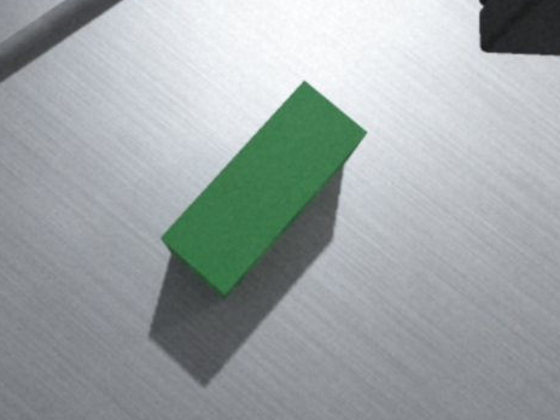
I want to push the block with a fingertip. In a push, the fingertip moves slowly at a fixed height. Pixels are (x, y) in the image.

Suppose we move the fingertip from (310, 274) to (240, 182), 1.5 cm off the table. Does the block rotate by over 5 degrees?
Yes.
